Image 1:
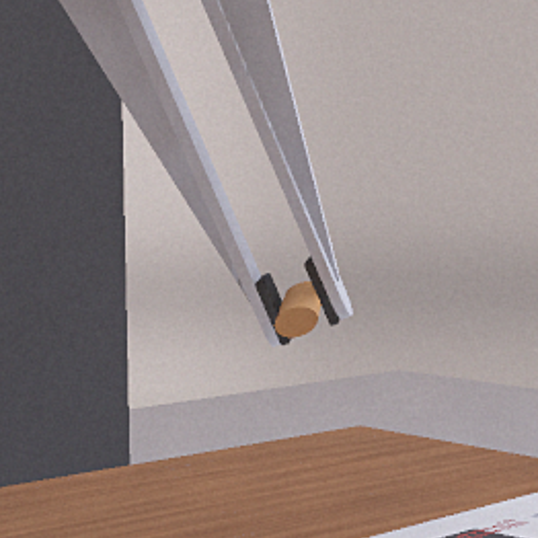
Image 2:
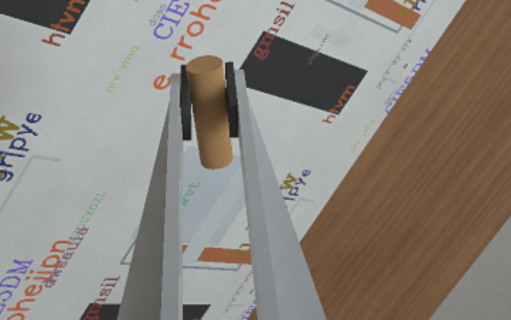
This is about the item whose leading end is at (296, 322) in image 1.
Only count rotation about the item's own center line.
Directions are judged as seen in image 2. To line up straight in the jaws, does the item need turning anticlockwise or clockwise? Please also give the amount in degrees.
6° clockwise
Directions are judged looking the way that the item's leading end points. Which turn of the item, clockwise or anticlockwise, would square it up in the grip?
Clockwise
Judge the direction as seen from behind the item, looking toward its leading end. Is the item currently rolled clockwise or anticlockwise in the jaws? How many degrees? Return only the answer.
6° anticlockwise
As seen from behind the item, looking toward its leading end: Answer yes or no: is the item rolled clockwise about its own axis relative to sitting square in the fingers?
No
